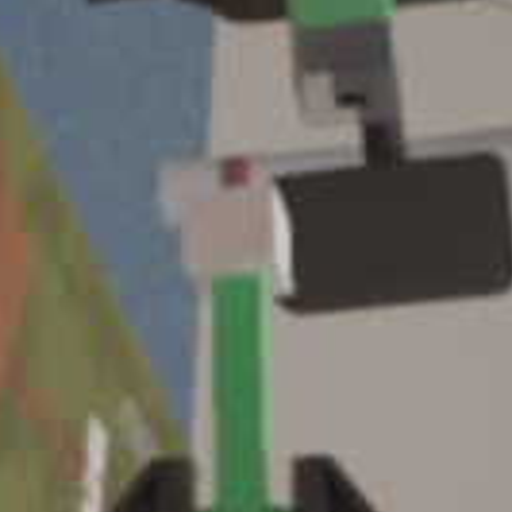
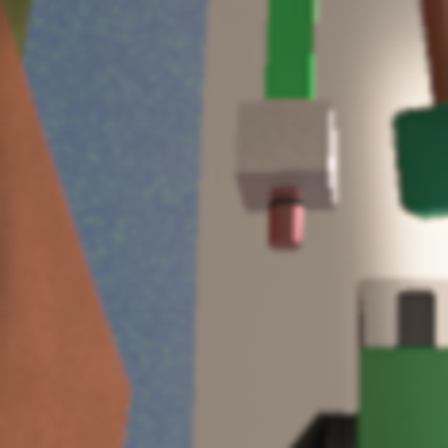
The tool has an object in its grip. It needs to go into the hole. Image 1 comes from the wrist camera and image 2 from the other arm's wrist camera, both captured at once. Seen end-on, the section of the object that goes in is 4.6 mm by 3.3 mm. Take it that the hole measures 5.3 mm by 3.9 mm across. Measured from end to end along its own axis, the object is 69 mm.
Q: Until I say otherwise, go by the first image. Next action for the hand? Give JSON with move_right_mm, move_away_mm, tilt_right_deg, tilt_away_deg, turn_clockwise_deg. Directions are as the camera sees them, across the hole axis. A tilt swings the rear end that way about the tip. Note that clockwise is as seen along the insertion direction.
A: {"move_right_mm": 17.1, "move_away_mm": -4.8, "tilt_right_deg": 1, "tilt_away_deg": 2, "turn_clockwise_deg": 1}
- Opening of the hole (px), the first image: (350, 100)
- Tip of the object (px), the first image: (235, 160)
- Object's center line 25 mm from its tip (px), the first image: (238, 319)
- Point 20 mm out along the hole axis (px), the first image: (362, 225)
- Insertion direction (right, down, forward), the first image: [-0.03, -0.95, 0.30]
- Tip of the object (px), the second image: (285, 245)
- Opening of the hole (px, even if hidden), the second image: (416, 294)
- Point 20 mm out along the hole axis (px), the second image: (415, 159)
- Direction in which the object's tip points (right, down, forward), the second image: [0.02, 0.95, -0.31]
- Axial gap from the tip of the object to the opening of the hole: 6.0 mm
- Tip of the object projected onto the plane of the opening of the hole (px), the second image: (283, 287)
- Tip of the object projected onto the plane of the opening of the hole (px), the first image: (234, 125)
